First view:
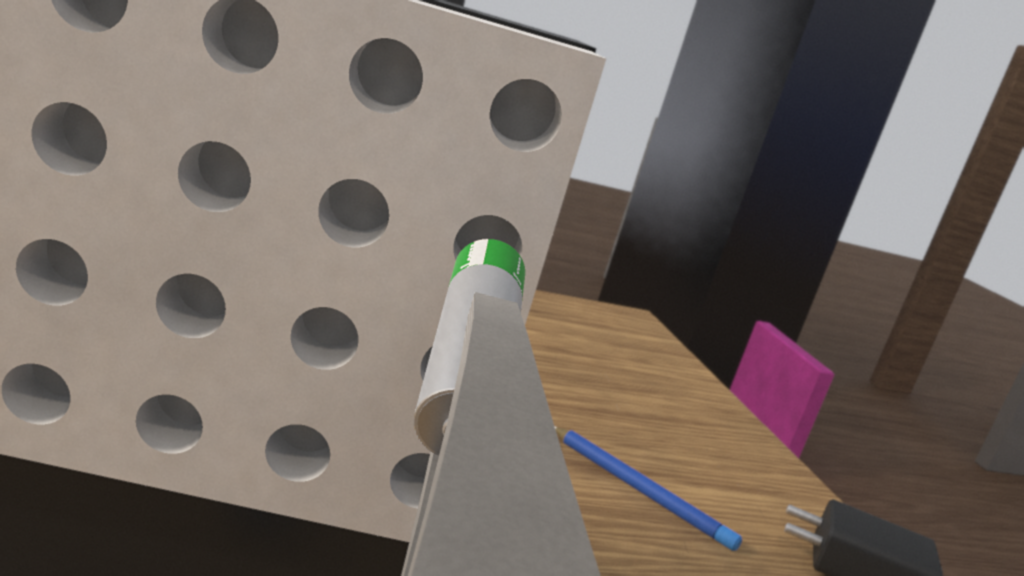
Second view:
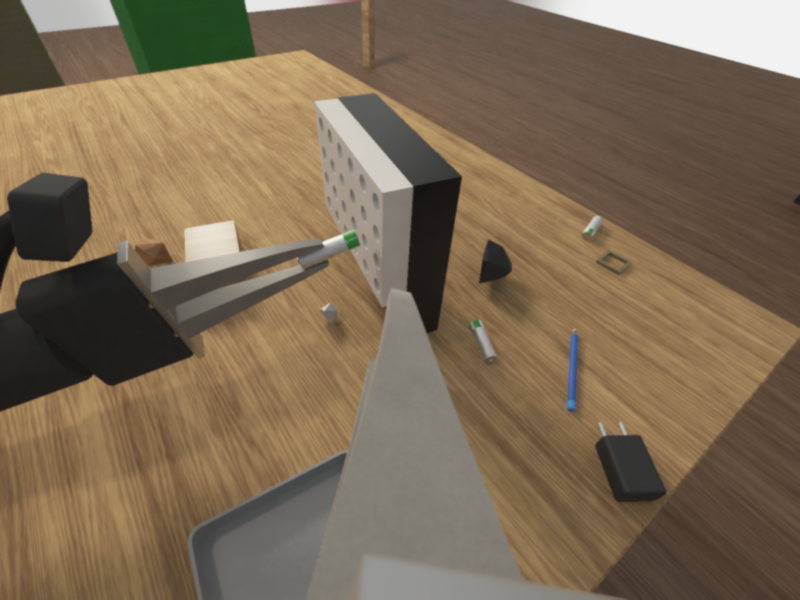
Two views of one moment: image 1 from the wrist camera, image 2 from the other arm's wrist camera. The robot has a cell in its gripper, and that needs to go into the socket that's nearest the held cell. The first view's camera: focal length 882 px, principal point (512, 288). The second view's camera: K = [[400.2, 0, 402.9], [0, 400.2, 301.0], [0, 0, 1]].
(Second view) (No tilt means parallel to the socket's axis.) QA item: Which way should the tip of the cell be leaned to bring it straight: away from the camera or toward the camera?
The tip should be leaned 10° away from the camera.

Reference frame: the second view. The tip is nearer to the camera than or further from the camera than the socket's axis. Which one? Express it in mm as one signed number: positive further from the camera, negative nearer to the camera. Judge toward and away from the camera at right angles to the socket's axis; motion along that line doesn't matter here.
-0.2

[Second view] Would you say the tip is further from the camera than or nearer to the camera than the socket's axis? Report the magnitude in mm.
nearer, 0.2 mm

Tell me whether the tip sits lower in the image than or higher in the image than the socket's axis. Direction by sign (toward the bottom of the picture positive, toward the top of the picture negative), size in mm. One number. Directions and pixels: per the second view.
0.0

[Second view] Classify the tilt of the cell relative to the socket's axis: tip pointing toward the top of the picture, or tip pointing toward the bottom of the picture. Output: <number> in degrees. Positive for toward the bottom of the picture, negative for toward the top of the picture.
-8

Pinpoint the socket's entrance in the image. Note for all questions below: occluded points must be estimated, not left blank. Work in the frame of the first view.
(487, 248)

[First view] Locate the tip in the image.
(490, 270)

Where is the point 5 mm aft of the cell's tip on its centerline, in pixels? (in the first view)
(487, 282)

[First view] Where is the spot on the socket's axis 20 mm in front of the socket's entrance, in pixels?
(489, 276)

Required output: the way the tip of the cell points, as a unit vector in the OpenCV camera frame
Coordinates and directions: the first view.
[0.07, -0.50, 0.87]

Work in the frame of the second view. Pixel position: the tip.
(357, 238)

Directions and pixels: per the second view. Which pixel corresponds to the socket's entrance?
(376, 233)

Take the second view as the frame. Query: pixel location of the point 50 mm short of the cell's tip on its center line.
(299, 260)

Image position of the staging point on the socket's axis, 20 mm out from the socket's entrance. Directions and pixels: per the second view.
(353, 239)

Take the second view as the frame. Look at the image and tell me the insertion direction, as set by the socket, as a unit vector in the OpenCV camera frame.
[0.91, -0.27, 0.31]

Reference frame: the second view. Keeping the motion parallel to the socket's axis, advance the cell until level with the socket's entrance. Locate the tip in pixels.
(376, 233)

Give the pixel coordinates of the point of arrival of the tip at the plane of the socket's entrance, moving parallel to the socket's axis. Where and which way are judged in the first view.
(488, 248)
